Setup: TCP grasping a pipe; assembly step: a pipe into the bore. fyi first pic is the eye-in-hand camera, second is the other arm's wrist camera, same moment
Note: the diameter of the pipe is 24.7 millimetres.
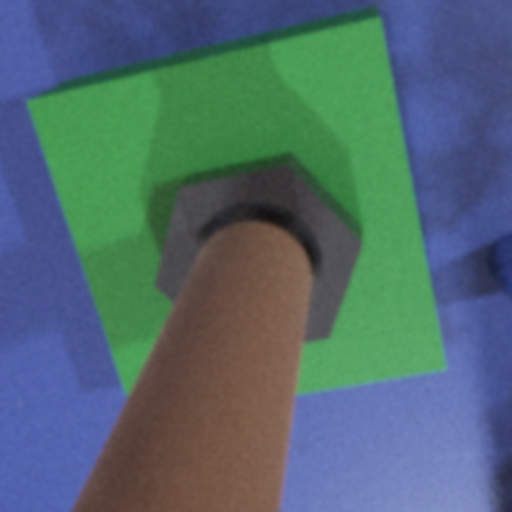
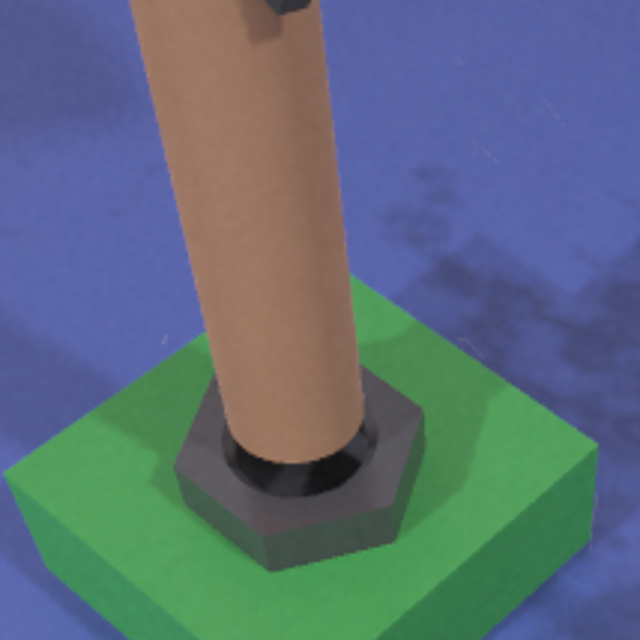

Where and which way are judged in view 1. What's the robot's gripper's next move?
It's lined up and straight, so guide it straight in.
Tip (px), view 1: (252, 277)
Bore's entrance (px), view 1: (256, 265)
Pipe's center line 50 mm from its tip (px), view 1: (217, 392)
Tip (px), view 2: (295, 410)
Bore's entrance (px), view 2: (300, 437)
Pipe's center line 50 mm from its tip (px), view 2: (257, 183)
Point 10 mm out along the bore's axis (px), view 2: (293, 399)
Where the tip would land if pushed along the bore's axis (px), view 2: (300, 437)
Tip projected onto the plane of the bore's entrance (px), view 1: (256, 265)
